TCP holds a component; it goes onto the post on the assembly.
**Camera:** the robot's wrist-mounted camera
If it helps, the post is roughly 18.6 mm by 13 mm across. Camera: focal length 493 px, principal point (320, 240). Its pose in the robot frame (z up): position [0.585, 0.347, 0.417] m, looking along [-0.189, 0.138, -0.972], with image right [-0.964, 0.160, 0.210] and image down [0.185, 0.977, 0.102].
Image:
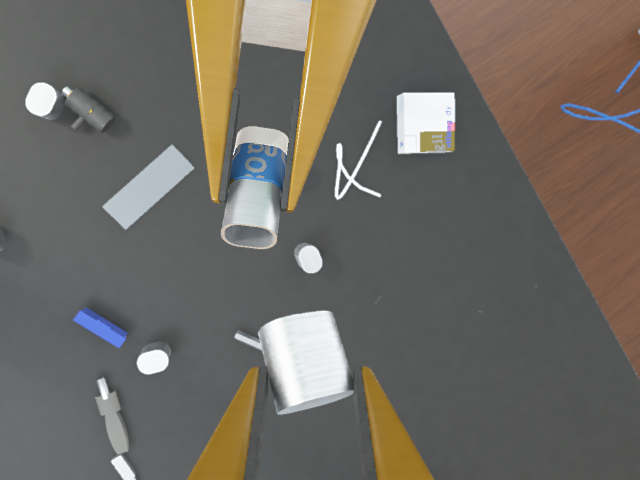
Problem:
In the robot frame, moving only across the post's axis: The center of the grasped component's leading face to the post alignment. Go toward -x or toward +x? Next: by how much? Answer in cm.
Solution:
+x, 1.68 cm
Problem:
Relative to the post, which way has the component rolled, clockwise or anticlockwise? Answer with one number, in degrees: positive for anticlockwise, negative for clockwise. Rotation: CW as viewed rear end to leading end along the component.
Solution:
-13
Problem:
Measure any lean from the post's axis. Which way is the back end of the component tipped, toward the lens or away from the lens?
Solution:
Away from the lens
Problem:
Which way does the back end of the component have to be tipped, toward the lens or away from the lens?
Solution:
Toward the lens
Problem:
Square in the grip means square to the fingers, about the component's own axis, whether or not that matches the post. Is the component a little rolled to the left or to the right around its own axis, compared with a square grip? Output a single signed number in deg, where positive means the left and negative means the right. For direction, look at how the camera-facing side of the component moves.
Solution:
-23
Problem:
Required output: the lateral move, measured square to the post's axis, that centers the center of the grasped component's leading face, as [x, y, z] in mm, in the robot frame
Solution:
[16.8, -3.6, -3.7]
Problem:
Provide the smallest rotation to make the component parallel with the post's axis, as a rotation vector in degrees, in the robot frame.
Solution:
[10, 10, -16]
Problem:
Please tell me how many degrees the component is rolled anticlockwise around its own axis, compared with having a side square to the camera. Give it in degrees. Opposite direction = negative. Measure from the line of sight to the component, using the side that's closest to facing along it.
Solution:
-25
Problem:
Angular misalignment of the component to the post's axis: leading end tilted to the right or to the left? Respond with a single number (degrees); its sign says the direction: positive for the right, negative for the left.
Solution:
-19
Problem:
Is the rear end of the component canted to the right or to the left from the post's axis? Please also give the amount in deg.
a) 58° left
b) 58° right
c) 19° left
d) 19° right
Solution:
d
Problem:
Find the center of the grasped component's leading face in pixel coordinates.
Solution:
(295, 322)
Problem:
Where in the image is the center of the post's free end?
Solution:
(249, 236)
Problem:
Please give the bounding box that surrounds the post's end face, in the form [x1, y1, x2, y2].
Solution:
[220, 223, 276, 248]
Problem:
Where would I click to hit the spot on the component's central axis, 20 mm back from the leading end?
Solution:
(314, 390)
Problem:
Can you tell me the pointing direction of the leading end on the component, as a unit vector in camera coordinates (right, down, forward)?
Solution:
[-0.27, -0.87, 0.40]
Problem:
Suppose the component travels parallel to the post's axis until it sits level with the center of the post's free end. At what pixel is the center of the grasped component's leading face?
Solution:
(301, 238)
